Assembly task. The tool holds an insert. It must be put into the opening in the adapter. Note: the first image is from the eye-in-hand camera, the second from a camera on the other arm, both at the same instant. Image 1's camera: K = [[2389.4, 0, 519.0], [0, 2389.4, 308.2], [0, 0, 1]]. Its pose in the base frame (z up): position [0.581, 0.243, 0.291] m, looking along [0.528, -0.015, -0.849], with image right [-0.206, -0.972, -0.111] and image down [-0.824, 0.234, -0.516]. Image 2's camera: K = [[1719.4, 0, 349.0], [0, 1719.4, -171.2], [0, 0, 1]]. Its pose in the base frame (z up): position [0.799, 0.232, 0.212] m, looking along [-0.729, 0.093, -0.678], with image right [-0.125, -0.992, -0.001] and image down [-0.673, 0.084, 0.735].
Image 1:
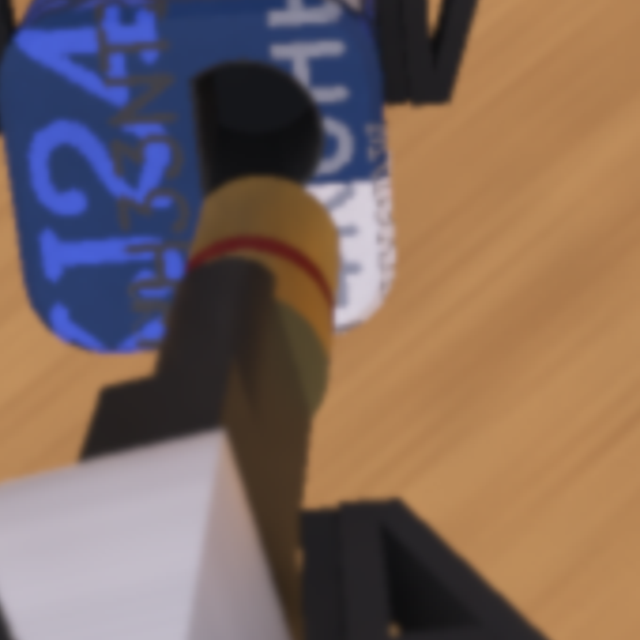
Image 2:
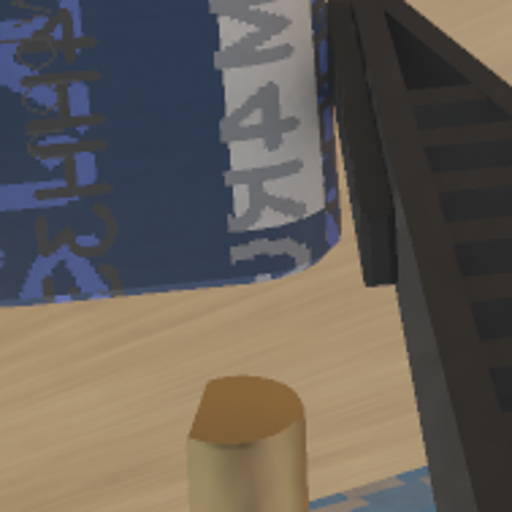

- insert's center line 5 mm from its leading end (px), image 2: (238,468)
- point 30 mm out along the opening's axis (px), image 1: (227,279)
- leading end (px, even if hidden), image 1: (264,247)
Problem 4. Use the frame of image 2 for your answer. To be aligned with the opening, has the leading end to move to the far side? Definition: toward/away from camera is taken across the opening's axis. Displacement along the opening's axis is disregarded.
no
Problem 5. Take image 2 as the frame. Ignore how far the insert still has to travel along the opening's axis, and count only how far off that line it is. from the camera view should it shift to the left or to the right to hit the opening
to the left
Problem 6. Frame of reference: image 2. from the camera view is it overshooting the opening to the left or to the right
to the right
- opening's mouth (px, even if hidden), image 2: (196,231)
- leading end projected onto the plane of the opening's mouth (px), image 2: (218,212)
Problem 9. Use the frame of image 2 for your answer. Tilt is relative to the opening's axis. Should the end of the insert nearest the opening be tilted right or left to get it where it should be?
left
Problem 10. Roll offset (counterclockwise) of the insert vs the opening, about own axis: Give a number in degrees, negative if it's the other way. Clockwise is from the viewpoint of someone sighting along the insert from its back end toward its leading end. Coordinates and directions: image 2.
10.4
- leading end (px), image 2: (235,408)
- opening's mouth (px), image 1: (245,136)
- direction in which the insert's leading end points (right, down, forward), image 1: [-0.03, -0.37, 0.93]
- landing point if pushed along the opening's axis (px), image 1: (270,174)
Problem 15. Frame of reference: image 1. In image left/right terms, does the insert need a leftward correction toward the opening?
Yes
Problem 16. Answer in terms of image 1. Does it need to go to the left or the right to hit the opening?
left
